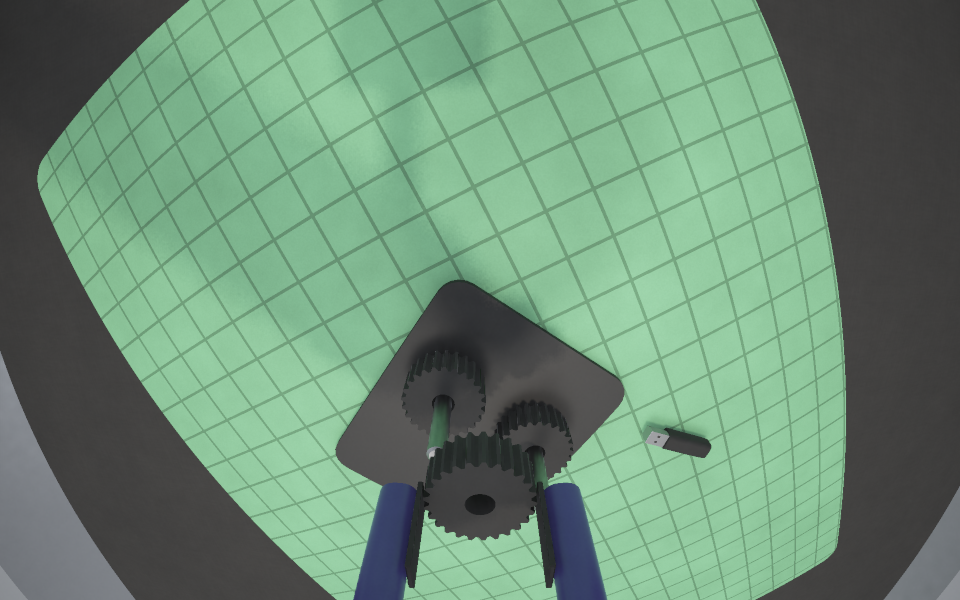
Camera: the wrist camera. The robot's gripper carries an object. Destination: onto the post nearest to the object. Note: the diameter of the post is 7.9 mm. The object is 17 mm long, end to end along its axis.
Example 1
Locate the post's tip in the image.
(436,456)

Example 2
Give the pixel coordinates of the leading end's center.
(480,473)

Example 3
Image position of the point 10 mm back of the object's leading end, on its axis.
(480,491)

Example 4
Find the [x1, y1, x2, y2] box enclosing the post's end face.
[428, 450, 444, 461]

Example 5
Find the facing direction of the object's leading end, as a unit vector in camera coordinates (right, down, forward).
[0.00, -0.34, 0.94]

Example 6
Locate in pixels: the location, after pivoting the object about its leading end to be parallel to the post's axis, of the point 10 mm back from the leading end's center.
(480,491)

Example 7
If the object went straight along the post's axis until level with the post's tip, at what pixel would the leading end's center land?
(480,457)
